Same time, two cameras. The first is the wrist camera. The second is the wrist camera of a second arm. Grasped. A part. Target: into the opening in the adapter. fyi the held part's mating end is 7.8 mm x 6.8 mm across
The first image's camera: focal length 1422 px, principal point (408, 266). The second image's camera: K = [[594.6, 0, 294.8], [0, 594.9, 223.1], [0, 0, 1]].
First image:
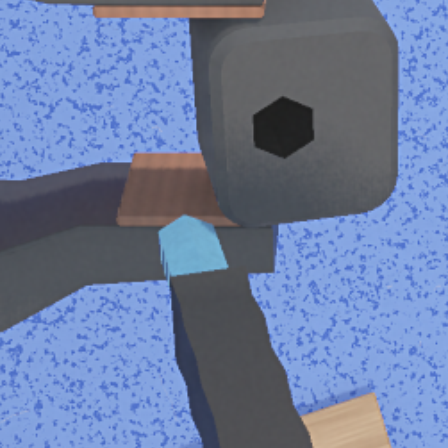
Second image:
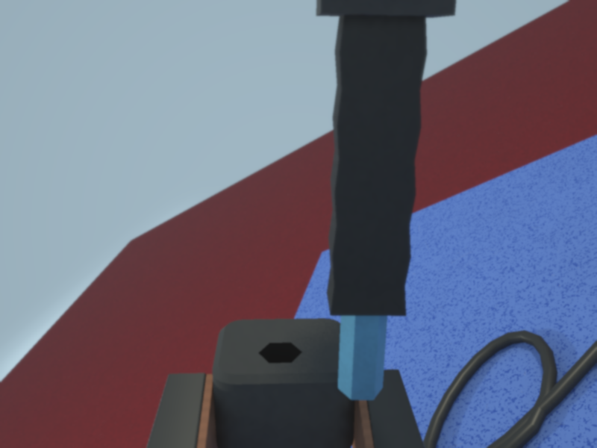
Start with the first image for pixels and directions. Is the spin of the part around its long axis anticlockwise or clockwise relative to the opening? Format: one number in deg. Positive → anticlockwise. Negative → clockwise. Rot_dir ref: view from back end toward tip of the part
-0.6
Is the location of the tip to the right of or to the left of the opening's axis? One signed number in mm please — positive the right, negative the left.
-16
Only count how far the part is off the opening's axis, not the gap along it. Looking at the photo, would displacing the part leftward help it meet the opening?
No
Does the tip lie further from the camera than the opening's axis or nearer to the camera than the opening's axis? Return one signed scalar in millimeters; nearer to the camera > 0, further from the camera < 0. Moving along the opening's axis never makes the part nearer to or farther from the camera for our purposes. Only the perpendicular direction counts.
-10
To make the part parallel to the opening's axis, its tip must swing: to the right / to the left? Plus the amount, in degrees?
right, 1.2°
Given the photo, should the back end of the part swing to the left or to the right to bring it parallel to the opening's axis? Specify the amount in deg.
left, 1.2°
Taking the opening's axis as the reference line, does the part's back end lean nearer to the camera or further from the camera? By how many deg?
further, 1.5°
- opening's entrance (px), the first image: (283, 127)
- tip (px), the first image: (186, 239)
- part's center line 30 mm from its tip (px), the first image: (233, 385)
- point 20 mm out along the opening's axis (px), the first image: (319, 208)
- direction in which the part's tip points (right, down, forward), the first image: [-0.30, -0.54, 0.79]
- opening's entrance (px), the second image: (280, 352)
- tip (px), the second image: (360, 389)
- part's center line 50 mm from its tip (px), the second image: (376, 98)
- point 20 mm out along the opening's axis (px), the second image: (278, 257)
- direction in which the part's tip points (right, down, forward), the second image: [-0.01, 0.95, 0.31]
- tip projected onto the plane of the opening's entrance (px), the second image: (360, 390)
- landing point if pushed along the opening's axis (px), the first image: (185, 238)
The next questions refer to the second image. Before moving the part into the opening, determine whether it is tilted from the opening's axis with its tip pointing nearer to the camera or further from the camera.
nearer
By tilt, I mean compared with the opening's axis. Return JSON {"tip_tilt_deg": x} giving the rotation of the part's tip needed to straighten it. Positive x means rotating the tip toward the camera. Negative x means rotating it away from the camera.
{"tip_tilt_deg": -1.6}
